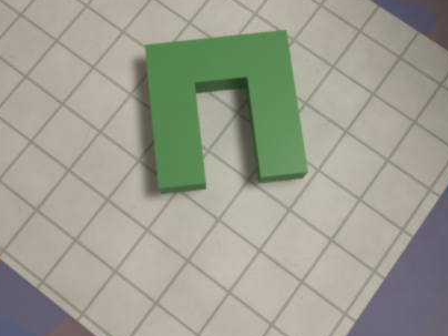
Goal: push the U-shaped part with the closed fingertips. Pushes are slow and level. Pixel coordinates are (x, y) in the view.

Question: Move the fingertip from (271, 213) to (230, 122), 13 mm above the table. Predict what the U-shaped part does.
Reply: It slides along with almost no turn.
